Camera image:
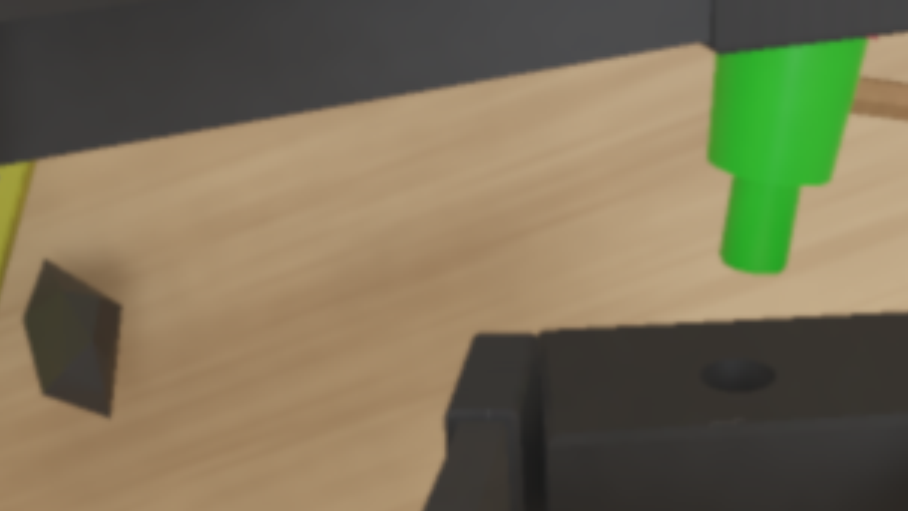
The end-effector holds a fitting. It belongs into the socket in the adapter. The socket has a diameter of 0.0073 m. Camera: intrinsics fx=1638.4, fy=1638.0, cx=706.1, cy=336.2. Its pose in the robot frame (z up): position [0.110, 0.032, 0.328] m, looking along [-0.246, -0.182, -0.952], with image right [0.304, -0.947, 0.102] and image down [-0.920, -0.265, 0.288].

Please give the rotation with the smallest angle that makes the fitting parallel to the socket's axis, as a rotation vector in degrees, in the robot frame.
[0, -4, 9]
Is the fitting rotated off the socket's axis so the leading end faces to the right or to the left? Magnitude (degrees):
left, 9 degrees
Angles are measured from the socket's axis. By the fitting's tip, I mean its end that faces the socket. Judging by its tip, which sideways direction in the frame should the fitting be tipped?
Right
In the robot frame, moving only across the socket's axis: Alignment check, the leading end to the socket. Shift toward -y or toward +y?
+y
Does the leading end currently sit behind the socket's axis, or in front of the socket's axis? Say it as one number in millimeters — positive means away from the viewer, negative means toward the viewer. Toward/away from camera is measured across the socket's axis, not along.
0
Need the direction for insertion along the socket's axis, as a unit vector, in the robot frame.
[-0.94, -0.31, -0.13]
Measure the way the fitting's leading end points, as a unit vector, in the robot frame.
[-0.98, -0.16, -0.07]
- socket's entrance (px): (737, 375)
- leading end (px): (752, 265)
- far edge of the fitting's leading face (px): (751, 256)
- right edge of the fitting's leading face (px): (783, 270)
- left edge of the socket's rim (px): (699, 374)
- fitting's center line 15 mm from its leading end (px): (780, 105)
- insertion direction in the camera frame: [0.00, 0.91, 0.41]
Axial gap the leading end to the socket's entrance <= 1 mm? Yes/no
no
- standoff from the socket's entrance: 11 mm
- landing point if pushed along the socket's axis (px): (750, 376)
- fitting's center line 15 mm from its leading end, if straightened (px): (754, 106)
